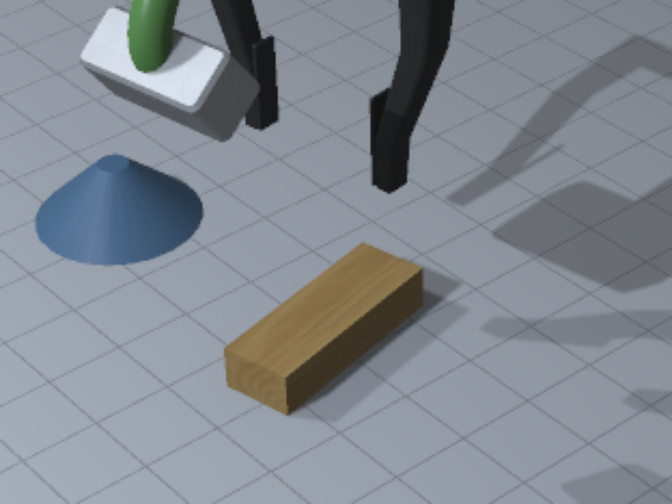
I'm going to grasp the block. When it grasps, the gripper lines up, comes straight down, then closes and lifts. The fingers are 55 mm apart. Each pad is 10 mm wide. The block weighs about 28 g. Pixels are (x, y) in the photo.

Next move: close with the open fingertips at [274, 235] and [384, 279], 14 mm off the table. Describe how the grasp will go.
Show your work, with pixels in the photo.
Way in: a finger hits the block at [394, 265].
Answer: A finger hits the block on the way in.
